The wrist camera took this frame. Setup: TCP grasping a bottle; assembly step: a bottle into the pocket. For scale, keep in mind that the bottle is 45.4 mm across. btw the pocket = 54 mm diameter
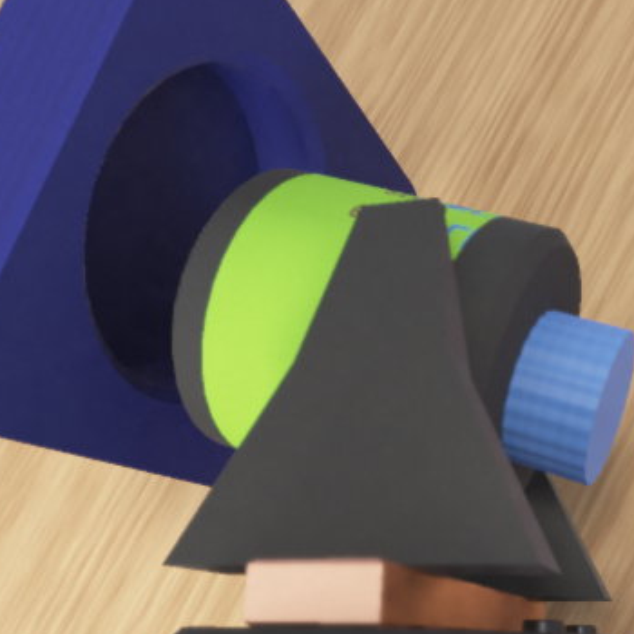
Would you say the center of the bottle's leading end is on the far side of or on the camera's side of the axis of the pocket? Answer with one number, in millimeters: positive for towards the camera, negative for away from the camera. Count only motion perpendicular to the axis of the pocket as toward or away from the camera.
0

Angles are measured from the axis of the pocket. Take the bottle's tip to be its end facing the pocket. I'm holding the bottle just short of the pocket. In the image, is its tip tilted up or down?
Down

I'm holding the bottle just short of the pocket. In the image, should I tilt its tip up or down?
Up

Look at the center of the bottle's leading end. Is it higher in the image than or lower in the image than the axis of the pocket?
lower

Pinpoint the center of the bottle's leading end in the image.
(263, 309)

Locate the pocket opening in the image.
(227, 238)

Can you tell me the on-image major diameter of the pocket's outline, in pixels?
333

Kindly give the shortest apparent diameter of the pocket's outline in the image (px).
218

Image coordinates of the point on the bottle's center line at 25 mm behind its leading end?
(398, 347)

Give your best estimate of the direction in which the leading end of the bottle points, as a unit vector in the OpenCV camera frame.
[-0.91, -0.28, 0.30]

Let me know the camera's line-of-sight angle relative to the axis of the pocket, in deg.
52

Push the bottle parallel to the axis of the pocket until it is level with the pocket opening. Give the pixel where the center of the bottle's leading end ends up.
(211, 291)

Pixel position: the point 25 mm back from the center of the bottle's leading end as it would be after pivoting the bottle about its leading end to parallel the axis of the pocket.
(396, 354)
